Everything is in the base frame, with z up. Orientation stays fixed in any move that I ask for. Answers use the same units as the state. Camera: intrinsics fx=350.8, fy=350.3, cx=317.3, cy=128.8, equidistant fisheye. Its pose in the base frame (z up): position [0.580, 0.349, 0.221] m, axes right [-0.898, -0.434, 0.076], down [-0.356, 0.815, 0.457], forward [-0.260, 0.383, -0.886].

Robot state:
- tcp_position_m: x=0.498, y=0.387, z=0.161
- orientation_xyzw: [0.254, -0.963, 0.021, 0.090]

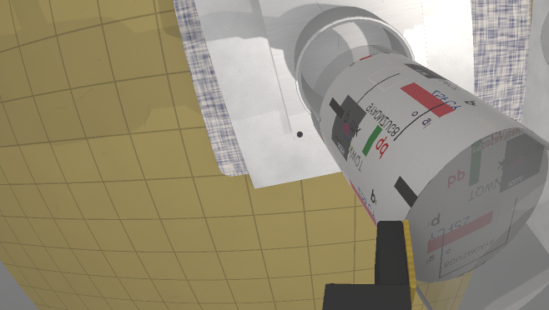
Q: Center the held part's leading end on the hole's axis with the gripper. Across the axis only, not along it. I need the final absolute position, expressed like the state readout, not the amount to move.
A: x=0.501, y=0.382, z=0.161
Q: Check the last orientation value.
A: [0.254, -0.963, 0.021, 0.090]
